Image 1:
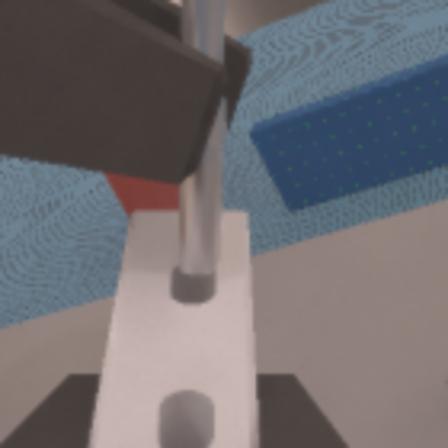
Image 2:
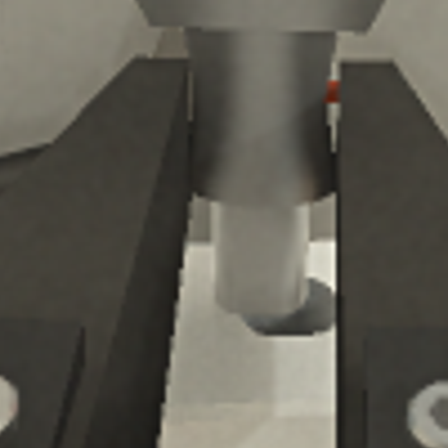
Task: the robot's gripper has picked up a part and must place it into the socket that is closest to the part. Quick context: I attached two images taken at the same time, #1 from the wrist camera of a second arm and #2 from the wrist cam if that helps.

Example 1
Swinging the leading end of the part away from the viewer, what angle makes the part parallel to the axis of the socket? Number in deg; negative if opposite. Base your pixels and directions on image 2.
-4

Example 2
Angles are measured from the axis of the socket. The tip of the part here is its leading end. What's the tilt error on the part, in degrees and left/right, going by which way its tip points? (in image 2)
11° right

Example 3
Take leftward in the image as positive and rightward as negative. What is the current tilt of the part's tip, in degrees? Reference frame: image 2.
-11°

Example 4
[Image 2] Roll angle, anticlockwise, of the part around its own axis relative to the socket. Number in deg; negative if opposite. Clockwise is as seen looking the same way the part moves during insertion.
-11

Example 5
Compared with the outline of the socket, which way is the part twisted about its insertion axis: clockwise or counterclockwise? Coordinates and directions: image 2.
It's twisted clockwise.

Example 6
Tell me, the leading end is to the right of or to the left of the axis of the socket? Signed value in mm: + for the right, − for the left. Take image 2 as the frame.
-3.3

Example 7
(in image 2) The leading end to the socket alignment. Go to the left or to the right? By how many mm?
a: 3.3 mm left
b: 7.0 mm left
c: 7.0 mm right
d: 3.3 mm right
d
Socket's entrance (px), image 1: (193, 282)
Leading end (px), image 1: (200, 264)
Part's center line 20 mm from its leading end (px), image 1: (202, 128)
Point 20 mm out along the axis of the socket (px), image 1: (191, 154)
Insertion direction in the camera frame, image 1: [0.00, 0.93, 0.38]
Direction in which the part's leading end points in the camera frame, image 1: [-0.02, 0.98, 0.19]
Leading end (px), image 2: (260, 293)
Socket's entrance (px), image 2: (289, 306)
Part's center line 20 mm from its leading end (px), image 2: (260, 169)
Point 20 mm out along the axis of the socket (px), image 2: (333, 183)
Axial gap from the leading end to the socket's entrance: 1.0 mm
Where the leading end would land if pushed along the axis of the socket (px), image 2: (258, 299)
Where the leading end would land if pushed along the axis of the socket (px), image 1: (200, 270)
